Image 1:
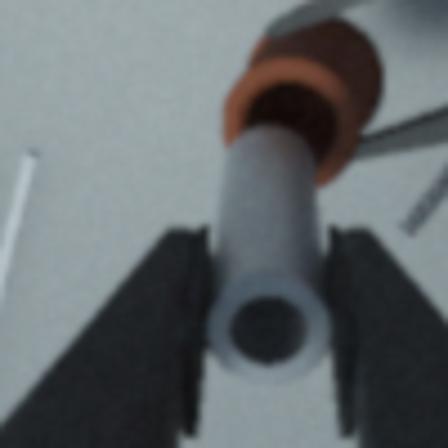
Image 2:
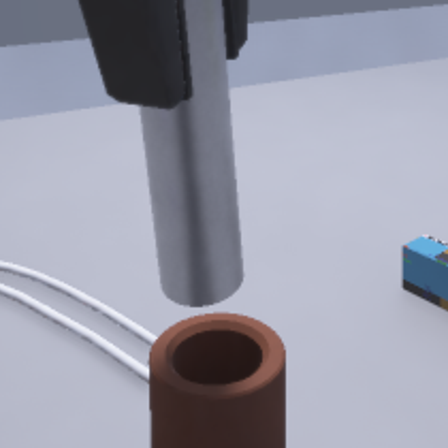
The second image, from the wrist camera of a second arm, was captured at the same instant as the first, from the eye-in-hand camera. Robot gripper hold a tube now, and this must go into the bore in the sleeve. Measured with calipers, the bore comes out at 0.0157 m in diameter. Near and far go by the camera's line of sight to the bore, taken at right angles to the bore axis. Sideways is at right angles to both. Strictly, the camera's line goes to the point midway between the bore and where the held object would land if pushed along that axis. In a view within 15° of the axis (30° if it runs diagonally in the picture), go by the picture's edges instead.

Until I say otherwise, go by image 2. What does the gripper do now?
Swing the tube's rear end 4° right and 9° to the far side, pivoting on its tip. Move the tube 2.5 mm right and 2.9 mm to the near side. Then slide it straight in.
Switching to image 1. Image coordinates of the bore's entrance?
[289, 128]
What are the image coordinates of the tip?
[268, 171]
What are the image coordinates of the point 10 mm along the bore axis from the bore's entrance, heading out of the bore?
[279, 146]
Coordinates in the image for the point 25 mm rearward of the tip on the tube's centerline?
[268, 228]
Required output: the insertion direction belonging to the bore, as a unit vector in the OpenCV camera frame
[0.17, -0.39, 0.90]
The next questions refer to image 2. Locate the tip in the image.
[202, 277]
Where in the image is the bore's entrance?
[217, 350]
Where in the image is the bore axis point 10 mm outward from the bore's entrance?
[216, 295]
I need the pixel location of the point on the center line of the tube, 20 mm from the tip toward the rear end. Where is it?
[192, 175]
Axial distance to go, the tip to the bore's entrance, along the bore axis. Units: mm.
11.8 mm
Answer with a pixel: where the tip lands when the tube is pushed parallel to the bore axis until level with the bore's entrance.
[203, 340]
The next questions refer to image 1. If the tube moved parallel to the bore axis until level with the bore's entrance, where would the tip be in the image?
[281, 148]
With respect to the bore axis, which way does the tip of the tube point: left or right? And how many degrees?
9° left
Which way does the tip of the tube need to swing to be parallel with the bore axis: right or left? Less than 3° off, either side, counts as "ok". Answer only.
Right
